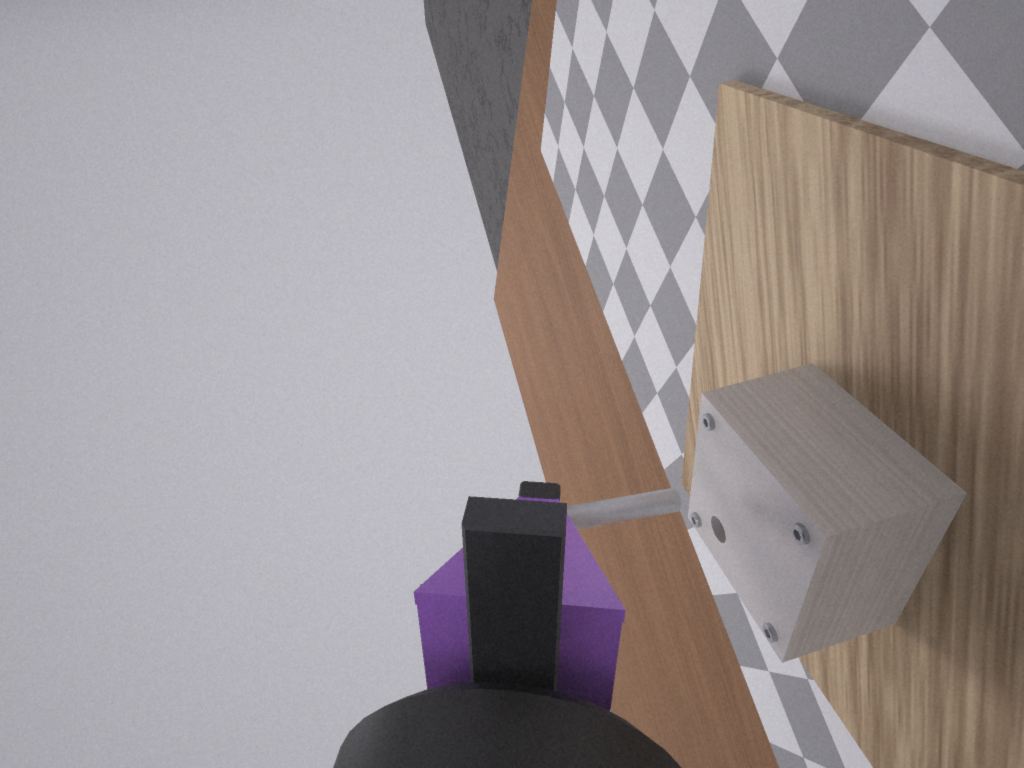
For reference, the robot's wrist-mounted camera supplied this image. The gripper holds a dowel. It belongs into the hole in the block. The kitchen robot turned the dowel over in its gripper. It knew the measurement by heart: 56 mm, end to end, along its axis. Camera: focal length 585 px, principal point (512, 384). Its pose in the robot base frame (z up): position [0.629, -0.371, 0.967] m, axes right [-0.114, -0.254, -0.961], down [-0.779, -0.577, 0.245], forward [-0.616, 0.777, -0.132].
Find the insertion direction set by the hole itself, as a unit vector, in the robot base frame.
[0.00, 0.00, -1.00]
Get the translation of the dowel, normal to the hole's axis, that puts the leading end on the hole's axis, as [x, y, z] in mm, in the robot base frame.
[-14.8, -2.7, 0.0]
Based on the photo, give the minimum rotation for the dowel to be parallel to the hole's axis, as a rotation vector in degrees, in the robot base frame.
[1, -8, 0]
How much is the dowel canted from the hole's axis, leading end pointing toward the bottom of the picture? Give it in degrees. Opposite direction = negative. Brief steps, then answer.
Leading end at (677, 499)
20 mm back along its center line: (607, 511)
If it were straight, that would be at (607, 519)
The difference has a component of 7.5 px toward the top of the picture
At about 3.95 px/mm, that's 7.5 / 3.95 = 1.9 mm
Its back end leans asin(1.9 / 20) = 5° that way, so its leading end points toward the bottom of the picture
Answer: 5
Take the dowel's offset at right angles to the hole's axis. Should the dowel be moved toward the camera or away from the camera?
away from the camera
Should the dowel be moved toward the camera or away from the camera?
away from the camera
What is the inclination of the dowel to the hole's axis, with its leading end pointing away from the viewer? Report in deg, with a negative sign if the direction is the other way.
6
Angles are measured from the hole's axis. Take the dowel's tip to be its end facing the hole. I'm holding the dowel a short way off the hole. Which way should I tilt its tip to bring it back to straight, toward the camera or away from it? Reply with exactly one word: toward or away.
toward
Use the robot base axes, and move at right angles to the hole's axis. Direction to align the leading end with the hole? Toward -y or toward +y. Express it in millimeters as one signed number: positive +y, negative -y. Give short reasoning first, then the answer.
Move toward the bottom of the picture ≈ 10.6 mm, along [-0.57, -0.82, 0.00]
Move away from the viewer ≈ 10.6 mm, along [-0.82, 0.57, 0.00]
y: 10.6 × -0.82 + 10.6 × 0.57 = -2.6 mm
Answer: -2.6
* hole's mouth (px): (718, 529)
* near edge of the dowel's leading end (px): (681, 497)
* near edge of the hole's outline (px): (723, 528)
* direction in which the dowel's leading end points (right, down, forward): [0.97, -0.12, 0.20]
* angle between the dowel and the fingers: 70°
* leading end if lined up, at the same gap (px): (679, 541)
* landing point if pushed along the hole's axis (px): (718, 487)
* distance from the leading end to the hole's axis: 15.0 mm
